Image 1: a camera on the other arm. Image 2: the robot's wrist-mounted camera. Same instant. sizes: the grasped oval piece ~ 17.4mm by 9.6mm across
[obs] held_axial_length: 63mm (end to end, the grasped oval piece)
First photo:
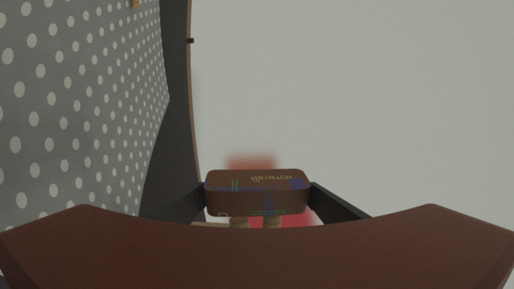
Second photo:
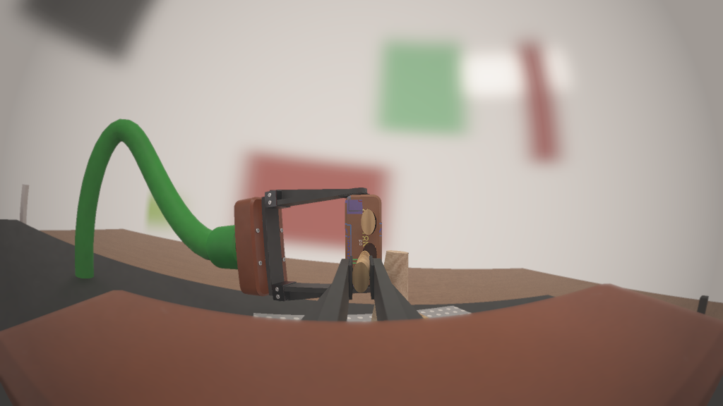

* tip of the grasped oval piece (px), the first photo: (238, 219)
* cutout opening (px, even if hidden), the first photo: (242, 202)
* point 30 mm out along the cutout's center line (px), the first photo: (243, 226)
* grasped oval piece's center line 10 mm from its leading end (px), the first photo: (239, 227)
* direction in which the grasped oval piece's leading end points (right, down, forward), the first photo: [0.03, -0.94, -0.34]
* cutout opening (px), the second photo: (369, 254)
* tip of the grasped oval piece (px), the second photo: (364, 261)
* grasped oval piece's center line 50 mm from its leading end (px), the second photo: (361, 273)
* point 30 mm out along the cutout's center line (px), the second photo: (368, 259)
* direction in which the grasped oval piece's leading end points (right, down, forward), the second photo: [0.05, 0.10, 0.99]
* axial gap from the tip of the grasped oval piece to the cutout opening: 18 mm
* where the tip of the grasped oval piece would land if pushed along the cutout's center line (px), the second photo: (365, 258)
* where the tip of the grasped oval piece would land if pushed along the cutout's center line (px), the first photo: (238, 204)
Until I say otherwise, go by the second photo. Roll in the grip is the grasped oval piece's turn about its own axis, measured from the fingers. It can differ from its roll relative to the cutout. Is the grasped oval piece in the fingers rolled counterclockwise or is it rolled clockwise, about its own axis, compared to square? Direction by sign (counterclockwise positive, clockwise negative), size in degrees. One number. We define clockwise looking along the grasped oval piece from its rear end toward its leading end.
0
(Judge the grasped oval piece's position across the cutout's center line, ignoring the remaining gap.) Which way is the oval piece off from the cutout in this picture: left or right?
left
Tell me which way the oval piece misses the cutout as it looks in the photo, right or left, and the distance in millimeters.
Left, 3 millimeters
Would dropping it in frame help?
No
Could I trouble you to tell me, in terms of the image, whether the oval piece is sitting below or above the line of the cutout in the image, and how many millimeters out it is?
Below, 4 mm
